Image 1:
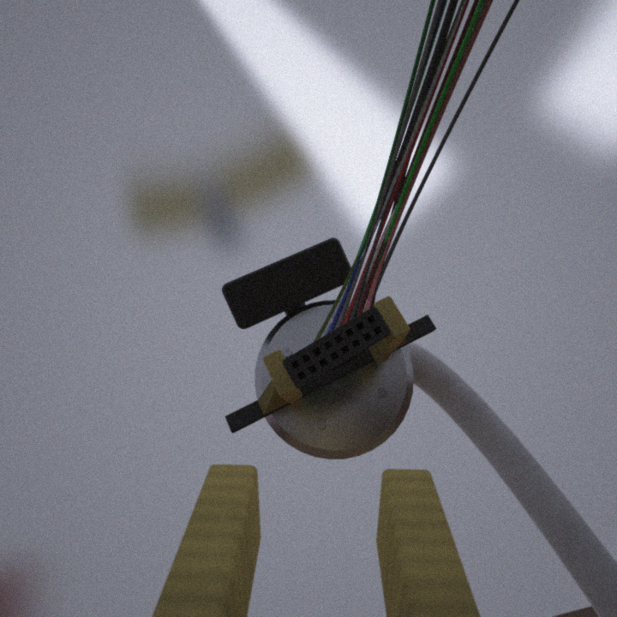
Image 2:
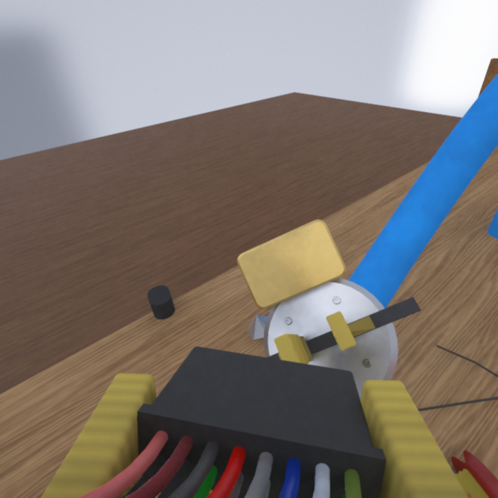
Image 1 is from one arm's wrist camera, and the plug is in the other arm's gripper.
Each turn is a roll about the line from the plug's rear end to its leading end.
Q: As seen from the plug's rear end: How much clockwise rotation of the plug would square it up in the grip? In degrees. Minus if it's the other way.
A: -4
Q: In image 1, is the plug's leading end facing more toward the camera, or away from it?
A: toward
